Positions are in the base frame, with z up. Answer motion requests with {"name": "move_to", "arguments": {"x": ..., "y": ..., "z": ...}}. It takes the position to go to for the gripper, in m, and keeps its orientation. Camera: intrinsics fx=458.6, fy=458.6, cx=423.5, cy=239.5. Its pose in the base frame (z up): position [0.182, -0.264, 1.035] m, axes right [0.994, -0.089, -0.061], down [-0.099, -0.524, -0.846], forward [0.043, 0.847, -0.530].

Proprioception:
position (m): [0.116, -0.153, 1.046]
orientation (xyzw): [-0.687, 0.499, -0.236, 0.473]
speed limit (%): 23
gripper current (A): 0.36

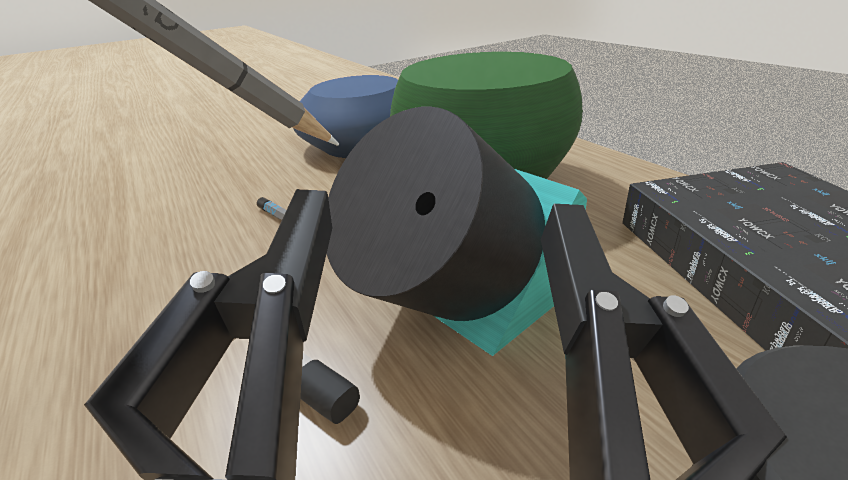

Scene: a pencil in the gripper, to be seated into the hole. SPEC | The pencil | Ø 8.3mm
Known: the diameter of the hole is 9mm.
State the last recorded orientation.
[-0.687, 0.499, -0.236, 0.473]
